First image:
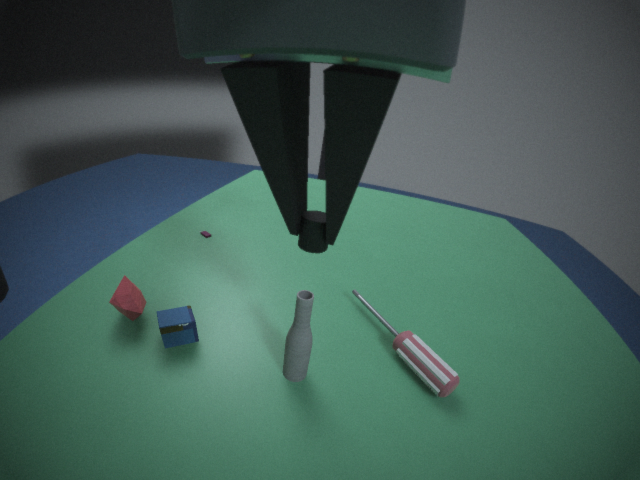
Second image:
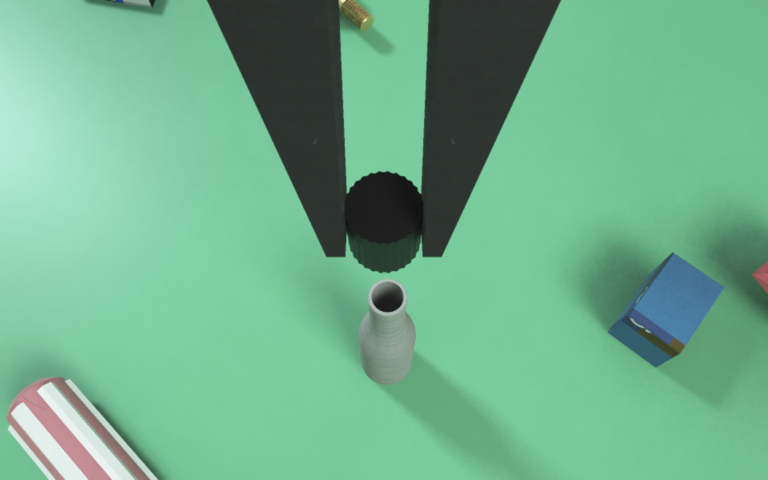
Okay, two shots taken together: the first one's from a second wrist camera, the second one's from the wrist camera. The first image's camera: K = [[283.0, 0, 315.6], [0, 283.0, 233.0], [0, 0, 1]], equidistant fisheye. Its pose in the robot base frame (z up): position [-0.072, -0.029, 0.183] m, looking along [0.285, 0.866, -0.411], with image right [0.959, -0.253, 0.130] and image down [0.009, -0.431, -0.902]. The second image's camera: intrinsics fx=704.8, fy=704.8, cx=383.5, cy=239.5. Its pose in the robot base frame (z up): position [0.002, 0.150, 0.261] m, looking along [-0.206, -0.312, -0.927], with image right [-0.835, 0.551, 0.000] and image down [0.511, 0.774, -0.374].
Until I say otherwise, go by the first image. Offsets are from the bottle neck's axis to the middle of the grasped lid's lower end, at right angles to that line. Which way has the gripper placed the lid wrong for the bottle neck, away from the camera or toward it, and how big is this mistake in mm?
Toward the camera, 3 mm.

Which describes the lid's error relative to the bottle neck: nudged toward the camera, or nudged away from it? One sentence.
It's nudged toward the camera.

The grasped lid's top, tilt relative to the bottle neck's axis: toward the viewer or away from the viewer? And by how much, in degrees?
0 deg
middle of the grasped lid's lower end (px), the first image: (312, 246)
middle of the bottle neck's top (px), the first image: (305, 294)
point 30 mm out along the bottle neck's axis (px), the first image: (311, 252)
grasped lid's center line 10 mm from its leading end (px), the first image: (315, 229)
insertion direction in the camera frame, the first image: [-0.13, 0.90, 0.41]
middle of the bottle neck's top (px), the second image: (387, 296)
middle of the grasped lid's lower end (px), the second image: (384, 239)
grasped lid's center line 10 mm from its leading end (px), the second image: (384, 221)
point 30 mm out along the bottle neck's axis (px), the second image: (388, 258)
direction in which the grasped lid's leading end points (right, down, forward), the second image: [0.01, 0.37, 0.93]
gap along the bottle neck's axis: 35 mm
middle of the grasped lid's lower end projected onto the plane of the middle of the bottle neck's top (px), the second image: (384, 287)
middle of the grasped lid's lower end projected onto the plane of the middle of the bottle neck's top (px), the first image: (305, 297)
